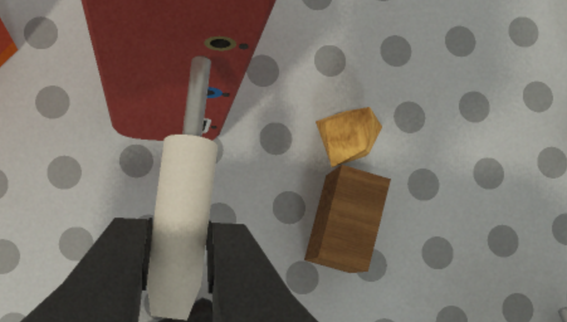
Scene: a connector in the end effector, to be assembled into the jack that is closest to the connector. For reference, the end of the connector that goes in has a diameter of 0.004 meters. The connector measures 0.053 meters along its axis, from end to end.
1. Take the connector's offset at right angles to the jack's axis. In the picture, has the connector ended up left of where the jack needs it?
Yes
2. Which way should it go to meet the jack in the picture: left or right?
Right
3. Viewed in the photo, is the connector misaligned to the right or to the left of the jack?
Left
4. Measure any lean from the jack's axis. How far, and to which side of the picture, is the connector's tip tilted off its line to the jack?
3.9° to the right
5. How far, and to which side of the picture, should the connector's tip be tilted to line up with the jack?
3.9° to the left
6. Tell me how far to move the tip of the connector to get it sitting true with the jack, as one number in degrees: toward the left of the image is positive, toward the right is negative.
3.9°
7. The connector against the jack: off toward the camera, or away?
toward the camera
